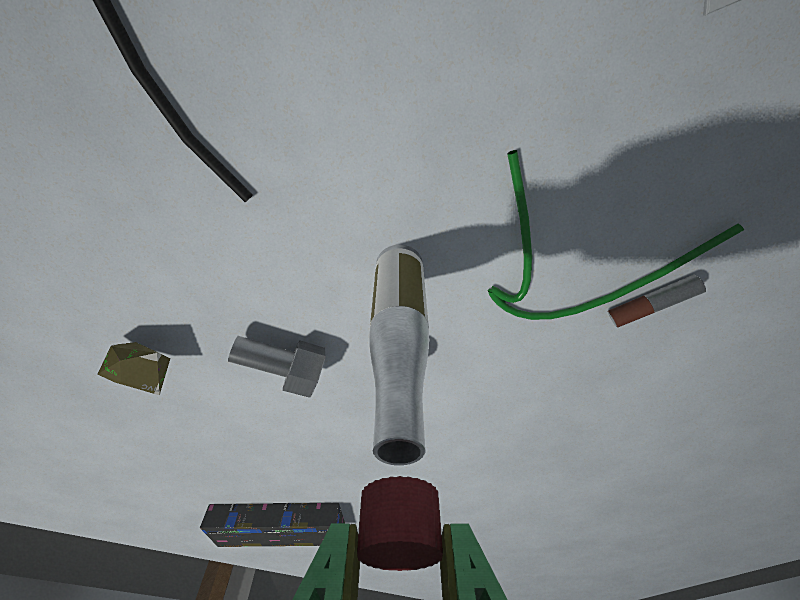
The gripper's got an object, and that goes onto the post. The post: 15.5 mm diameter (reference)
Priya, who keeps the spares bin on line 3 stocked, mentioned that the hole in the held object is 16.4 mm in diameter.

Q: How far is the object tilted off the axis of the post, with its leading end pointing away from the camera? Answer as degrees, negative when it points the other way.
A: 0

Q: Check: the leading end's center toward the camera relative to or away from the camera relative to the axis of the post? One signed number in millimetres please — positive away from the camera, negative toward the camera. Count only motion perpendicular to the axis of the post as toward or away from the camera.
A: 4.1

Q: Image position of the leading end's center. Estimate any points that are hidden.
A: (399, 494)

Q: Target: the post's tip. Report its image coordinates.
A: (399, 452)

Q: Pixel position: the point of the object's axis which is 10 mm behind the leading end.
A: (399, 535)

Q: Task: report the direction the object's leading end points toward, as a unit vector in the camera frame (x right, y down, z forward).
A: [0.00, -0.62, 0.79]

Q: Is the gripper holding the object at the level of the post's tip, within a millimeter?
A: no

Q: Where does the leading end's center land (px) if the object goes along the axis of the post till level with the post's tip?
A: (399, 459)

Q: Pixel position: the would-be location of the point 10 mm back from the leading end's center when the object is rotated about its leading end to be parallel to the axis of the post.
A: (399, 535)
